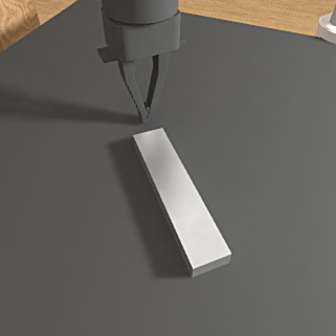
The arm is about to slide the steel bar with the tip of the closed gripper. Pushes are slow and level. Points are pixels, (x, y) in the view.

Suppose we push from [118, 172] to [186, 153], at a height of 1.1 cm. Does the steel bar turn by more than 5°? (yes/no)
yes
